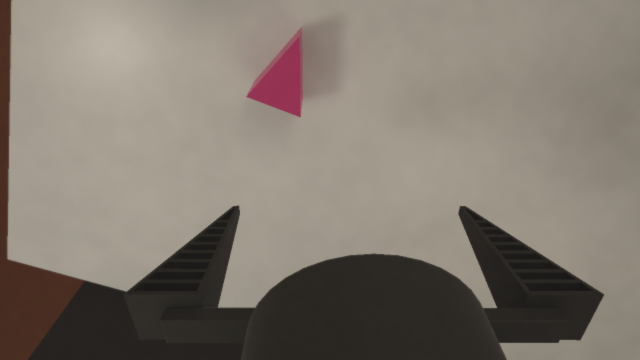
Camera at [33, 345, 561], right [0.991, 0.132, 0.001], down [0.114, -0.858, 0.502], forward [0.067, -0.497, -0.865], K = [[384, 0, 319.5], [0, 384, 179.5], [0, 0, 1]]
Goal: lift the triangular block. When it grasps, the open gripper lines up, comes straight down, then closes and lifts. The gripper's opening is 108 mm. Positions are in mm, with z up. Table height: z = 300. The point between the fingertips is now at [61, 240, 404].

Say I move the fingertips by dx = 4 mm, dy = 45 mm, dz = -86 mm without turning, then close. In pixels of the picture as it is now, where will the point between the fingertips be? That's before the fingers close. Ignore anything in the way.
[359, 74]

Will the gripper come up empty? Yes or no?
Yes
